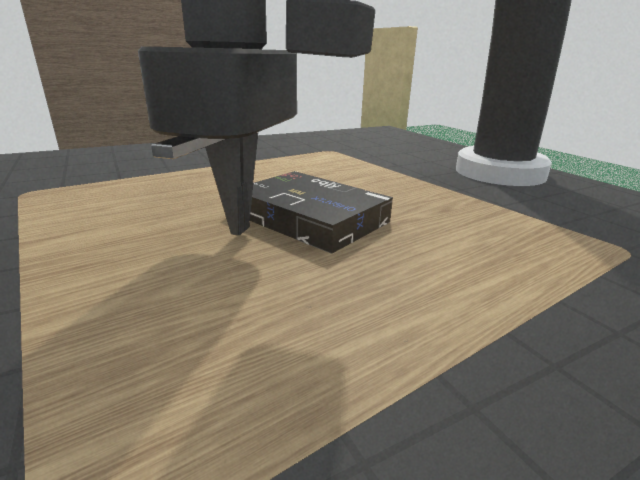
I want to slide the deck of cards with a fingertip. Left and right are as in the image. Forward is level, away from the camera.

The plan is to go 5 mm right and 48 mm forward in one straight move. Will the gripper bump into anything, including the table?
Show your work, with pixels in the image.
Path of the gripper's tip: (240, 230) to (257, 205)
Height above the table: 5 mm to 5 mm
After 13 mm, a finger hits the deck of cards at (255, 197).
Answer: Yes.
